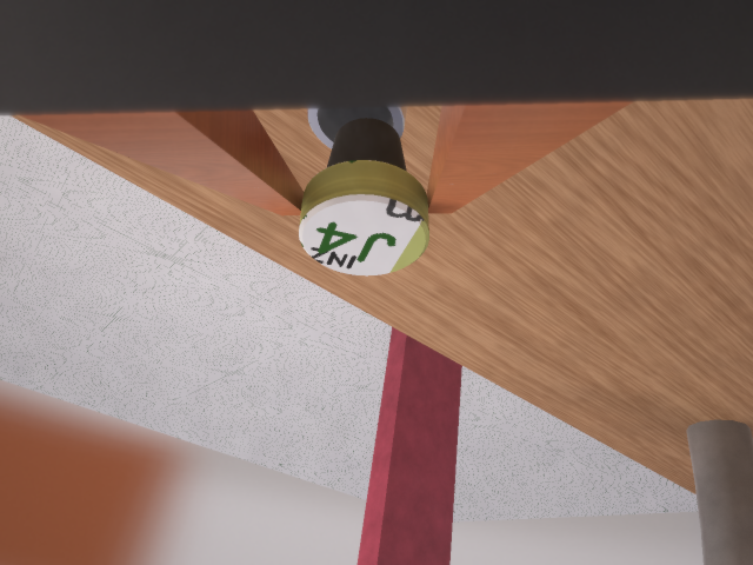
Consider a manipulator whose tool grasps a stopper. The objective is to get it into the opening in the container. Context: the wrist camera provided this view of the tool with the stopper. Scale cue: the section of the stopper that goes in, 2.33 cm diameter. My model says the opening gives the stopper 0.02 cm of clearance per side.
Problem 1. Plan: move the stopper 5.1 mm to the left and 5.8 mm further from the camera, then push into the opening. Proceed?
No. Tilt the stopper's back end 7° to the left, pivoting on its leading end. Then make that move, and slide it straight in.

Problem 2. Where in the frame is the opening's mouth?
(355, 121)

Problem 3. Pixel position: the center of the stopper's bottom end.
(367, 144)

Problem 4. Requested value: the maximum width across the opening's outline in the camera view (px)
78

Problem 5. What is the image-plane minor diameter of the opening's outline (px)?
60

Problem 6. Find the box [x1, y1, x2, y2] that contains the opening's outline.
[317, 88, 393, 151]

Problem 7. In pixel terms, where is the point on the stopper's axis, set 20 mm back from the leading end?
(365, 197)

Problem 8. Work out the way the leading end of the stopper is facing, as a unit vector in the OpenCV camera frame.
[0.02, -0.84, 0.54]

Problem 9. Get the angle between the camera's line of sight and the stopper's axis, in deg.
43

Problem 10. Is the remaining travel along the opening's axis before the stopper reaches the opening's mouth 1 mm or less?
No

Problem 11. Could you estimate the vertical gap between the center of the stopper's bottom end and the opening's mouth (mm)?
14.7

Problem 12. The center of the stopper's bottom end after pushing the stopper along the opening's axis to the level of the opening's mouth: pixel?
(375, 111)

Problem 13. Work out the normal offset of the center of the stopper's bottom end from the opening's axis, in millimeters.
7.8
